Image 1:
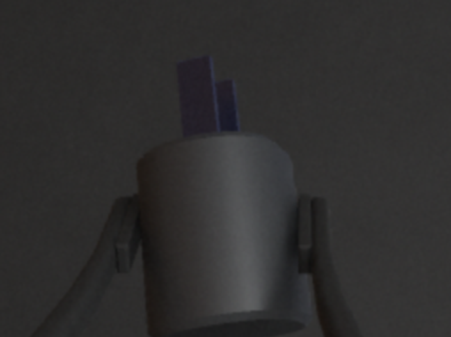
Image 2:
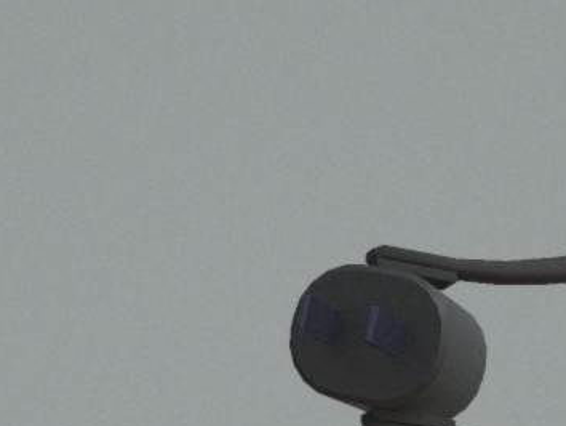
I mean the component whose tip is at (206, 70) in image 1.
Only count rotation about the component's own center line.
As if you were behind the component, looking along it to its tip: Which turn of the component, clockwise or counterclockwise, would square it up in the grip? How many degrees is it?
14.2° clockwise
